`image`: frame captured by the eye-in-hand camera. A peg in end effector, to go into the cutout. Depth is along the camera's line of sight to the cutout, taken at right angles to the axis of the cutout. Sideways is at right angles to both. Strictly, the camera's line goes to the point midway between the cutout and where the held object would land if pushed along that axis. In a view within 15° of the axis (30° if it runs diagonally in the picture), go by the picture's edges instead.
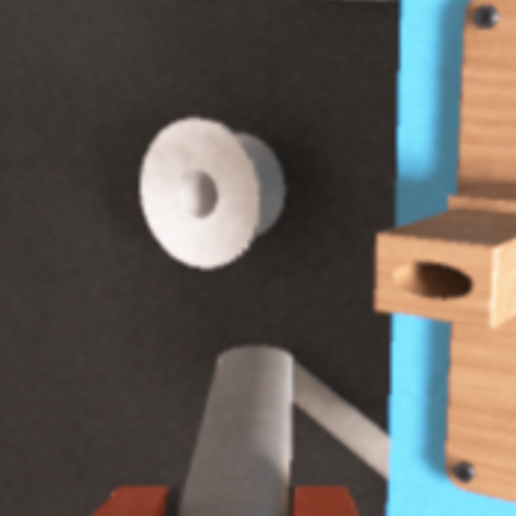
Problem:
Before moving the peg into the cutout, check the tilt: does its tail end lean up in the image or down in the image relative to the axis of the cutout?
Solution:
Down
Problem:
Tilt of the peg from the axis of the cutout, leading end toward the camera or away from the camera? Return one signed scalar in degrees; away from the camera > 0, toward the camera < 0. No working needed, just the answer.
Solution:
29
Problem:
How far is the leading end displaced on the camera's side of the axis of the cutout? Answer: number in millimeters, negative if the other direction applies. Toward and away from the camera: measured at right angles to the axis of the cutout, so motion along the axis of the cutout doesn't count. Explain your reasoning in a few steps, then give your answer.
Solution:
Leading end at (255, 358), cutout at (432, 280)
Gap along the axis ≈ 3.2 mm
Pushed straight in, it lands at (265, 354)
Its miss has a component of 182.2 px away from the camera
Scale that way ≈ 4.9 px/mm
Offset = 182.2 / 4.9 = 37.2 mm
Answer: -37.2
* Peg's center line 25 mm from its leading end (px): (248, 406)
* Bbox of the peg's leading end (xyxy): [224, 349, 286, 367]
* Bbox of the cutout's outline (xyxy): [394, 261, 473, 300]
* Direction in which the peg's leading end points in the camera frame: [0.00, -0.26, 0.97]
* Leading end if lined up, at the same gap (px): (424, 284)
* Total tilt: 32°
